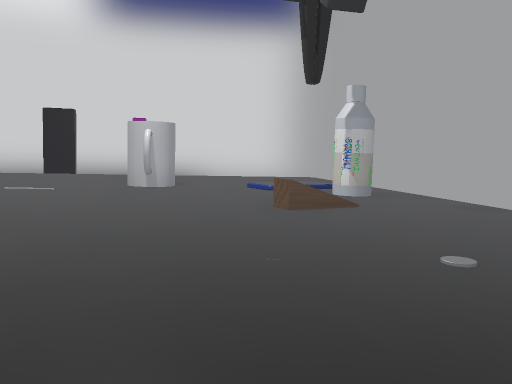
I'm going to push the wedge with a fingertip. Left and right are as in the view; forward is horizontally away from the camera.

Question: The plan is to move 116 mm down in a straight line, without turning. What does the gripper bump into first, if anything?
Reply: Nothing
